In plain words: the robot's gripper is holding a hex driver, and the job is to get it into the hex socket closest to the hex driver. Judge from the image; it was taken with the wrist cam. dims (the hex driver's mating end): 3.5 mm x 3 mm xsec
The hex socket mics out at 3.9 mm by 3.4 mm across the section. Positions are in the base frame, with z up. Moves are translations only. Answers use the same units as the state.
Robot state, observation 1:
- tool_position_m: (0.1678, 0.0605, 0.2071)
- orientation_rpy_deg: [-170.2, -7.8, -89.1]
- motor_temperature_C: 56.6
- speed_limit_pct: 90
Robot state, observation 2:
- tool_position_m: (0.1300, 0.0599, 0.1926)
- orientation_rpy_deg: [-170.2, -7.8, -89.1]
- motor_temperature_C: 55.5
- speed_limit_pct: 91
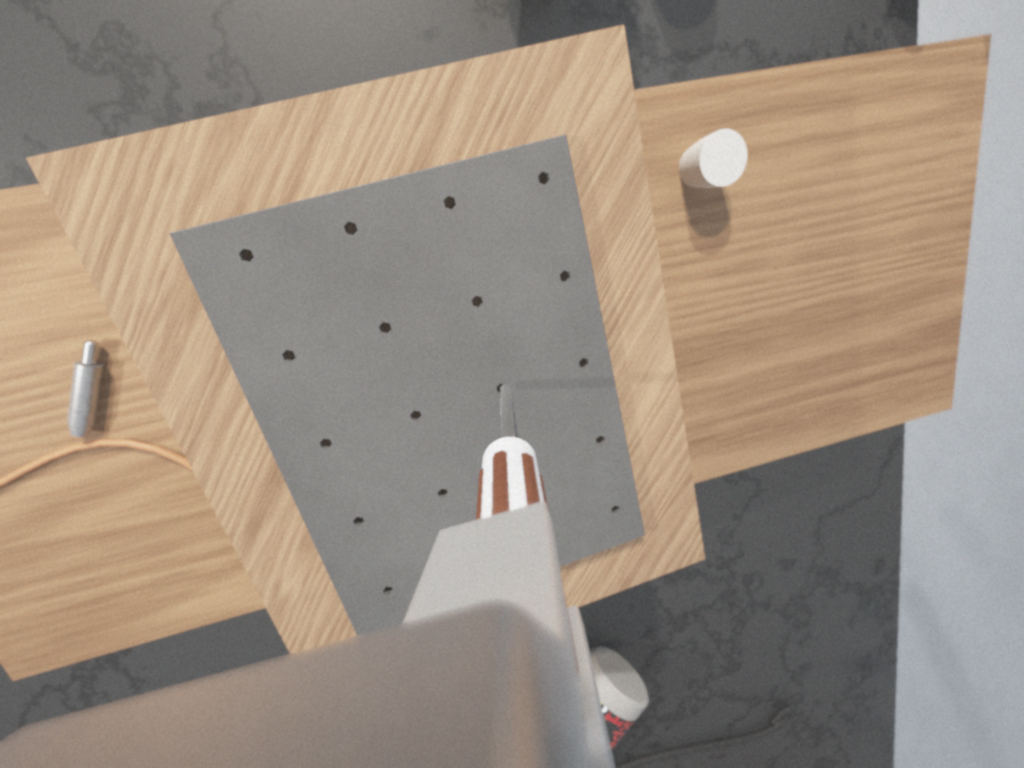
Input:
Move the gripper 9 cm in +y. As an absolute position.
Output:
(0.1300, 0.1499, 0.1926)
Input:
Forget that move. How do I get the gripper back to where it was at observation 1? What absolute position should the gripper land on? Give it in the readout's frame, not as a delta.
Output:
(0.1678, 0.0605, 0.2071)
